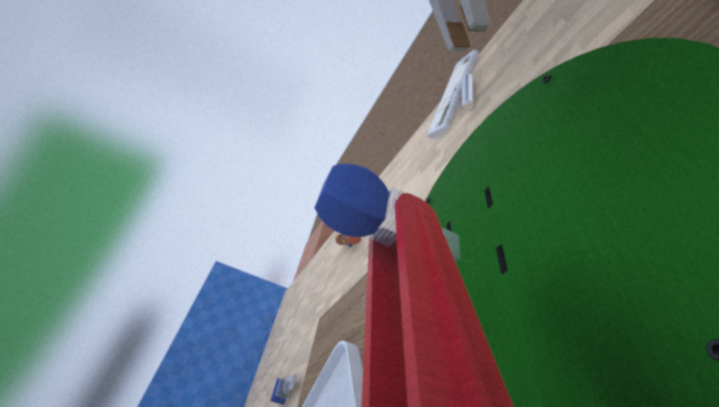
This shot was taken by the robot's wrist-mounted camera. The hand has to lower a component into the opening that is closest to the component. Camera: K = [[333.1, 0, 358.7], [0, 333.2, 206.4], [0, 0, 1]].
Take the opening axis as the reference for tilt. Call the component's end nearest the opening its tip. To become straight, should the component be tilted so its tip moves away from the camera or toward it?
It should be tilted so its tip moves away from the camera.
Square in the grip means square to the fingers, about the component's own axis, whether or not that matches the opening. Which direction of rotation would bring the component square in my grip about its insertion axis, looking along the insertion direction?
Counterclockwise
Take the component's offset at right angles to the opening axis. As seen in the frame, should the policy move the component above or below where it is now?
Above
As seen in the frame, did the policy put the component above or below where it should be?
Below
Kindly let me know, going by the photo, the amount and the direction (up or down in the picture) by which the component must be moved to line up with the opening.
Up, 5 mm
